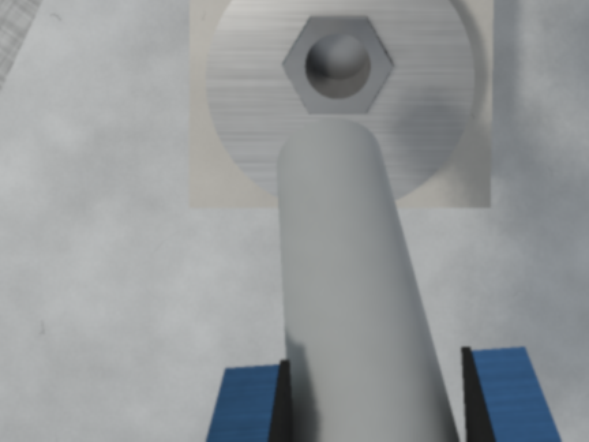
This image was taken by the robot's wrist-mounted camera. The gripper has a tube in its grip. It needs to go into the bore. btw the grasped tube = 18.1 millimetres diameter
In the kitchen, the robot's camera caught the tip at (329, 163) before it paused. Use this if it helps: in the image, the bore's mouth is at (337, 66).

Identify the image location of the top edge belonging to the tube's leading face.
(331, 118)
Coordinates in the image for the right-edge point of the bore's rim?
(370, 66)
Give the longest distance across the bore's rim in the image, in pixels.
66 px
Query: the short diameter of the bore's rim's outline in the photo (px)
65 px
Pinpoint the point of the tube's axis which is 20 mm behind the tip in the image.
(344, 257)
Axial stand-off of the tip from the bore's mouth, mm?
Can't tell exactly when looking along the axis: about 65 to 85 mm. A side view would help.
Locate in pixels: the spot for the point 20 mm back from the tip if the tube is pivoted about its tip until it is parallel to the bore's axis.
(325, 218)
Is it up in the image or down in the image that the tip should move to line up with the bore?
down
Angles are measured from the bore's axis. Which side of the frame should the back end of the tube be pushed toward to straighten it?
Left
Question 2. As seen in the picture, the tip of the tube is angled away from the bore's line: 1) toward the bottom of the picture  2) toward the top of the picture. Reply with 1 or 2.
2
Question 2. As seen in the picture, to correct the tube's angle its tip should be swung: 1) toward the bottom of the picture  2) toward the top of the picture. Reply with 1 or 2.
1
